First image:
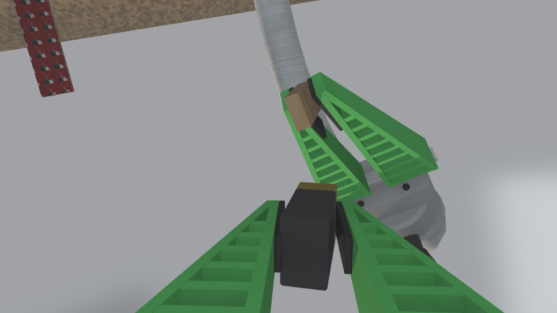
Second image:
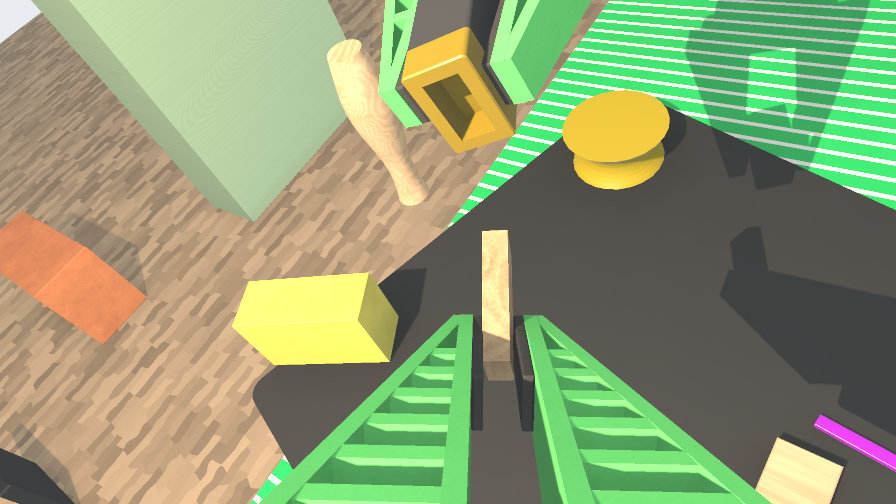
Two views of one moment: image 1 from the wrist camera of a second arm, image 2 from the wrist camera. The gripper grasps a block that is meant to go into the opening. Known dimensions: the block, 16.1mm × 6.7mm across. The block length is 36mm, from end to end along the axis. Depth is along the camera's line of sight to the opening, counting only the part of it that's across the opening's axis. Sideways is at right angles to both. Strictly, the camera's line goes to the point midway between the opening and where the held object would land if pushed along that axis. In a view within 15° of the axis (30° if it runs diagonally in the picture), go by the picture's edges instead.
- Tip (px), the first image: [297, 112]
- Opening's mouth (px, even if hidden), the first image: [317, 211]
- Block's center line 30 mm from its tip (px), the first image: [308, 98]
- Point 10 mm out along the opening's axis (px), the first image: [320, 203]
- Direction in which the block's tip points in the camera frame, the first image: [-0.22, 0.34, -0.91]
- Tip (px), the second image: [497, 244]
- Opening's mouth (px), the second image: [460, 109]
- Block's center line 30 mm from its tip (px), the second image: [498, 349]
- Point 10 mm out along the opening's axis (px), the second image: [456, 141]
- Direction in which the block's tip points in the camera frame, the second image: [0.03, -0.88, 0.47]
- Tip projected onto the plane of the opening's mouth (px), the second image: [498, 221]
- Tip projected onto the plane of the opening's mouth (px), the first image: [294, 114]
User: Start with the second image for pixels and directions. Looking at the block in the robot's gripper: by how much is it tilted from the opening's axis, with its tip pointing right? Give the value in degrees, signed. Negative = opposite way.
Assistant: -4
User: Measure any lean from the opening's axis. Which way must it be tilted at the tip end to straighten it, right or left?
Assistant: right
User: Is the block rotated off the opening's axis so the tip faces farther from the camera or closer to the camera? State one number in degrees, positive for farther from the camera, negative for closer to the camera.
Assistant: -6
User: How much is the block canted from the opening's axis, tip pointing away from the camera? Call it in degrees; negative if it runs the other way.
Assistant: -6
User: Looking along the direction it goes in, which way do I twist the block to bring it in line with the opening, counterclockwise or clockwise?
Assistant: Twist it 21° counterclockwise.
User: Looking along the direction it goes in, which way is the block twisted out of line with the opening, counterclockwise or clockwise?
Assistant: It's twisted 21° clockwise out of line.
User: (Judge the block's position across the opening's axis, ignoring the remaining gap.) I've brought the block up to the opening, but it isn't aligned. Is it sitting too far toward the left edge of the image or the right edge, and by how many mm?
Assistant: The right edge, 12 mm
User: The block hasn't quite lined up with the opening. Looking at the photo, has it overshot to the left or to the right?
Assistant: It has overshot to the right.
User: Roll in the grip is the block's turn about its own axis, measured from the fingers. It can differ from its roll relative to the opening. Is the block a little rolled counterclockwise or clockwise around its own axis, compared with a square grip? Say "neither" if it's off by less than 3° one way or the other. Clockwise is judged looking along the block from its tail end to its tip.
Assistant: Counterclockwise
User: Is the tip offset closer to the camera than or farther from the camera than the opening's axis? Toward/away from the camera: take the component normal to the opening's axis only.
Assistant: Farther
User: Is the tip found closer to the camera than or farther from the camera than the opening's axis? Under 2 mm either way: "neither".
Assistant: Farther
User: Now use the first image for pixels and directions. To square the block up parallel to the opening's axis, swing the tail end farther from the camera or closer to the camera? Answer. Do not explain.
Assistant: Farther
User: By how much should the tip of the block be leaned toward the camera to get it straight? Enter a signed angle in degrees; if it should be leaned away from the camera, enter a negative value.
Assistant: 6°
